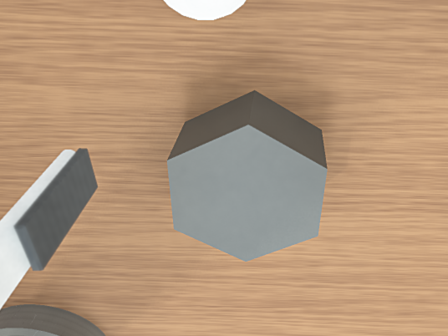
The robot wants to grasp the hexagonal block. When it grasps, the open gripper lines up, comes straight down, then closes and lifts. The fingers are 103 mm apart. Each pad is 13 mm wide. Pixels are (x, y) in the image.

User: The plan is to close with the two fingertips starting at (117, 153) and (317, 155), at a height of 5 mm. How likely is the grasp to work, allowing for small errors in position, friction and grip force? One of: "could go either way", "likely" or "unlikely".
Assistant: could go either way
